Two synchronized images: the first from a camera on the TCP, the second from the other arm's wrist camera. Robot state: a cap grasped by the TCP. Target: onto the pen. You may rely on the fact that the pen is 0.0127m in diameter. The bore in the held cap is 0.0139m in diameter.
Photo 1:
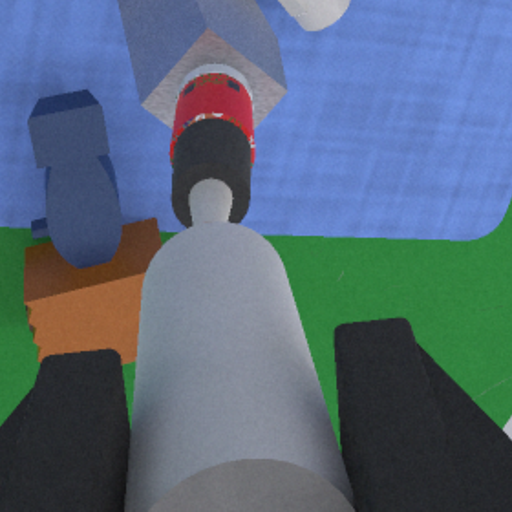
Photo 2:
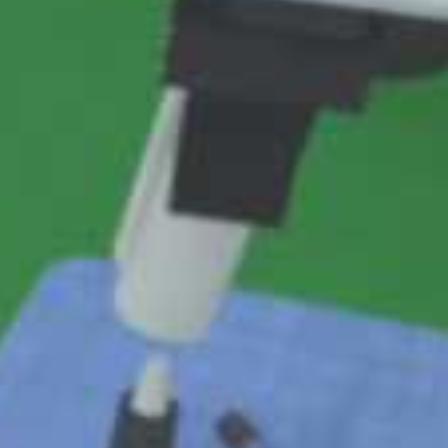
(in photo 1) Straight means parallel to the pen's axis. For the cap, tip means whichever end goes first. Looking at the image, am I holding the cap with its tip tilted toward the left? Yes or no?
Yes
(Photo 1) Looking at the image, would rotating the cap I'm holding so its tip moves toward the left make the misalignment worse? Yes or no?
Yes
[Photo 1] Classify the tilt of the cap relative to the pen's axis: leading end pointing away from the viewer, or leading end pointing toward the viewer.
away
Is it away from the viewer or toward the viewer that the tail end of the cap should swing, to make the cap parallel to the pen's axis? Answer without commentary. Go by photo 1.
away
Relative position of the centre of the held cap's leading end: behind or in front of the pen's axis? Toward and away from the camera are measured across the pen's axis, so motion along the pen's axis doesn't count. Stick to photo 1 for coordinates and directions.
behind
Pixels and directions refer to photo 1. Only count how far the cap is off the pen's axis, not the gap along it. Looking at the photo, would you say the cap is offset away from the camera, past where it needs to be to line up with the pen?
Yes
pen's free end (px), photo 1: (209, 234)
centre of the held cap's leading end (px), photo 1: (215, 292)
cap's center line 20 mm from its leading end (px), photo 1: (225, 386)
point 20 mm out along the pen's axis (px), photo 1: (205, 328)
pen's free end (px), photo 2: (158, 361)
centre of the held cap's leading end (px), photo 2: (162, 310)
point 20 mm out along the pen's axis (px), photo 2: (178, 267)
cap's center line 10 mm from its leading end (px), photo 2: (179, 265)
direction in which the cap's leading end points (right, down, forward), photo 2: [-0.28, 0.75, 0.60]
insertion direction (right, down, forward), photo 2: [-0.16, 0.82, 0.54]
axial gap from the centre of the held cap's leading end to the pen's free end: 11 mm
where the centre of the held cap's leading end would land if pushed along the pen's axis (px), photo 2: (151, 362)
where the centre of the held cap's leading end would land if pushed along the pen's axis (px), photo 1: (216, 242)
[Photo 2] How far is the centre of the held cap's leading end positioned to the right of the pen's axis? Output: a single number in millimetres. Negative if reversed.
-1
